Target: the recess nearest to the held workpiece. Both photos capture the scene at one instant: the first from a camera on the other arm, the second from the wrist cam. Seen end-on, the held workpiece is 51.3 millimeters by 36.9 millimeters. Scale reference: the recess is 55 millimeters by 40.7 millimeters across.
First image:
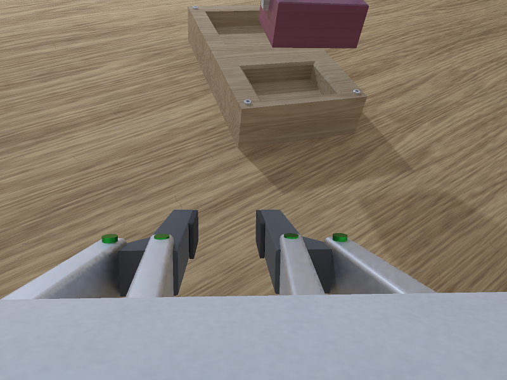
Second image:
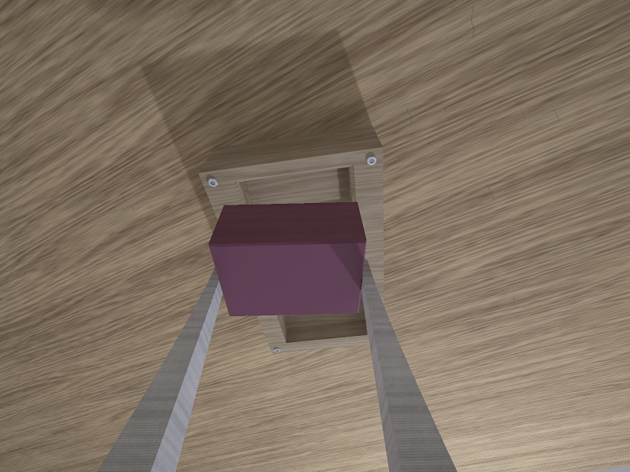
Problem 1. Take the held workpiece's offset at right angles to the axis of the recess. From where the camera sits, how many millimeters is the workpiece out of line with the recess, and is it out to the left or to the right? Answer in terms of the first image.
4.6 mm, to the right

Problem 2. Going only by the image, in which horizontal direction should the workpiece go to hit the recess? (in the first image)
Leftward

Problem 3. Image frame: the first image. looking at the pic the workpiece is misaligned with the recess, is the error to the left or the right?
to the right

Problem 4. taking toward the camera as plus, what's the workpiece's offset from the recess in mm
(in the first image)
+7.0 mm

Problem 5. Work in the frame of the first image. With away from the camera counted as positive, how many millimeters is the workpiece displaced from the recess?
-7.0 mm

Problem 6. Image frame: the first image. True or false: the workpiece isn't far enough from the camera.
True

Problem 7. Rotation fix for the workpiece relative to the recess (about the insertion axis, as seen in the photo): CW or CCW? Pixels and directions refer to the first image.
CCW
